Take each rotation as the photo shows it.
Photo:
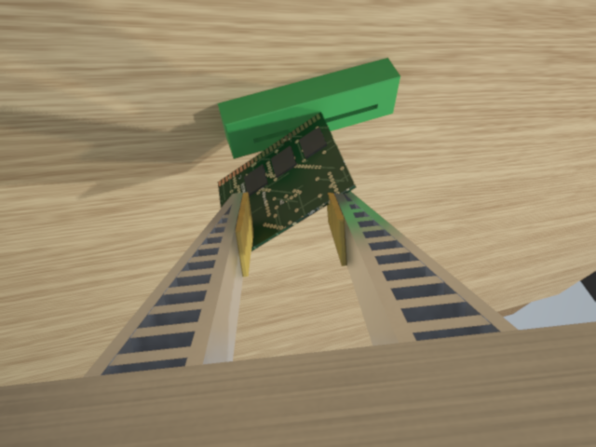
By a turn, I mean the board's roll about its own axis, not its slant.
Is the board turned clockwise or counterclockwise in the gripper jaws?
Counterclockwise
